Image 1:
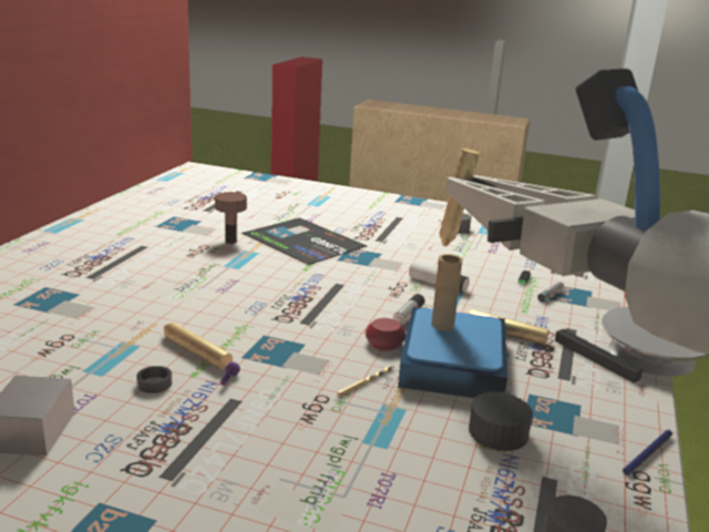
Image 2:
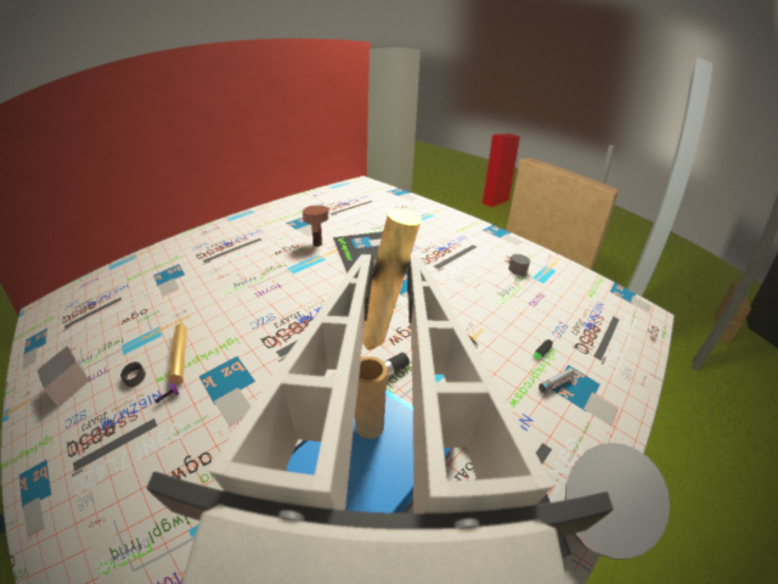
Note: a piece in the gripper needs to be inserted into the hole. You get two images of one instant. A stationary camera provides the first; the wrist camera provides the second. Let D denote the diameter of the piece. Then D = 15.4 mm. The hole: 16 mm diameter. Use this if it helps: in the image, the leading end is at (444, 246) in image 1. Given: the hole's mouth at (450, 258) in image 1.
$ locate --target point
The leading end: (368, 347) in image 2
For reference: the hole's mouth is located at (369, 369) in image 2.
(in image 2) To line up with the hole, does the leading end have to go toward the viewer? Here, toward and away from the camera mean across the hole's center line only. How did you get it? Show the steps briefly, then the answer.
Image 2: leading end at (368, 347), hole at (369, 369)
Image 1: leading end at (444, 246), hole at (450, 258)
Let g be the gap along the axis, d the offset away from image 2's camera, and s the offset to the right in image 2
s ≈ -0.3 mm
In image 2 it looks 12.5 mm out along the axis: 0.65 g + 0.76 d = 12.5
In image 1 it looks 9.9 mm out along the axis: 0.93 g + 0.29 d + 0.23 s = 9.9
Solving: g = 7.6 mm, d = 9.9 mm
=> Yes
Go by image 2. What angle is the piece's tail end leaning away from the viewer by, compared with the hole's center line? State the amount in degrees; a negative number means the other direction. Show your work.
Leading end at (368, 347)
50 mm back along its center line: (387, 278)
If it were straight, that would be at (368, 275)
The difference has a component of 0.8 px toward the viewer
At about 1.14 px/mm, that's 0.8 / 1.14 = 0.7 mm
Its tail end leans asin(0.7 / 50) = 1° that way, so its leading end points away from the viewer
=> -1
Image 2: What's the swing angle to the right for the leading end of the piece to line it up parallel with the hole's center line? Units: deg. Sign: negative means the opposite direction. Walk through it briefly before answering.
Leading end at (368, 347)
50 mm back along its center line: (387, 278)
If it were straight, that would be at (368, 275)
The difference has a component of 18.8 px to the right
At about 2.05 px/mm, that's 18.8 / 2.05 = 9.2 mm
Its tail end leans asin(9.2 / 50) = 11° that way, so its leading end points to the left
=> +11
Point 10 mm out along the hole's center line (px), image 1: (451, 247)
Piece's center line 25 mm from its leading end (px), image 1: (452, 218)
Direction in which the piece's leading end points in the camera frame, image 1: [-0.22, 0.92, 0.31]
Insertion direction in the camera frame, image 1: [-0.06, 0.92, 0.39]
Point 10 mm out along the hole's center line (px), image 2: (369, 357)
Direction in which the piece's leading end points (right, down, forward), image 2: [-0.22, 0.78, 0.58]
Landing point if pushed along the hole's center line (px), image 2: (368, 356)
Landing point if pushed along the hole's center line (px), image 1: (443, 254)
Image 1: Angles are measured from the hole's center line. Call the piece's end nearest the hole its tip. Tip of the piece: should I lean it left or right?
Right.
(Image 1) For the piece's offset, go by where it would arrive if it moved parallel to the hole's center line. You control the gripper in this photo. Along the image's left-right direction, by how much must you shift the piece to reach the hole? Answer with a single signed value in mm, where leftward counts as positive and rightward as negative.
-6.3 mm
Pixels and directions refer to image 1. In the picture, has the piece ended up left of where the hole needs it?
Yes
